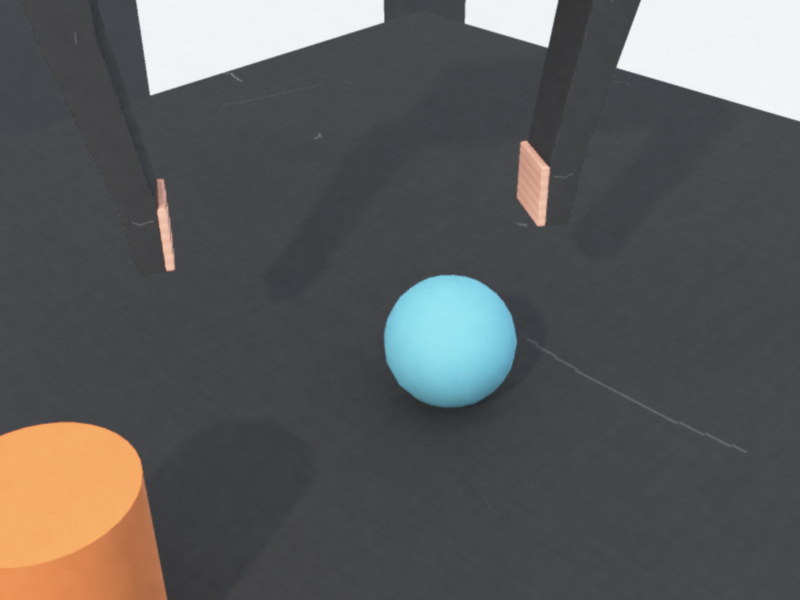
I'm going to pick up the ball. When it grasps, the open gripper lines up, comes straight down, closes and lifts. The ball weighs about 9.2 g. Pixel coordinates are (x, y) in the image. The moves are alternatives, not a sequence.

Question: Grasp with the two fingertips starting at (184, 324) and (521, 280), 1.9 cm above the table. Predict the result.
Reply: A finger catches its edge, and pushes it aside.

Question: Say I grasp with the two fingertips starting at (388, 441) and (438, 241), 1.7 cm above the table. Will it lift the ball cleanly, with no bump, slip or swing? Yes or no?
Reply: Yes

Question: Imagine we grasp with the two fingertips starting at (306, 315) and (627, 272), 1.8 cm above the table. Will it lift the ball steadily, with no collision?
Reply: No.

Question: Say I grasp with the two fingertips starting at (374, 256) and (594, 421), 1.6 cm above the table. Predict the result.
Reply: It's held firmly, and lifts cleanly.

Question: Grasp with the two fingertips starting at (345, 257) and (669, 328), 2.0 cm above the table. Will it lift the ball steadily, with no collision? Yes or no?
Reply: No

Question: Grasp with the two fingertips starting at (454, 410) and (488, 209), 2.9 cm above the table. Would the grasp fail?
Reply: Yes.

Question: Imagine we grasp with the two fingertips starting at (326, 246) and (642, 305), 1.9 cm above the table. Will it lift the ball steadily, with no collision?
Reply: No.
